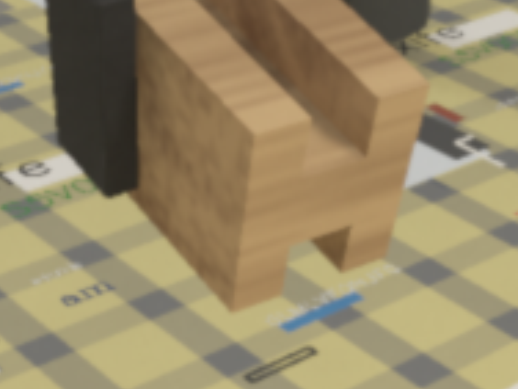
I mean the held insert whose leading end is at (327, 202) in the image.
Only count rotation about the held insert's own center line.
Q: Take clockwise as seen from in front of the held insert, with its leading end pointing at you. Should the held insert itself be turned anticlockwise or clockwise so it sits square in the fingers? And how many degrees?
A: 3 deg anticlockwise
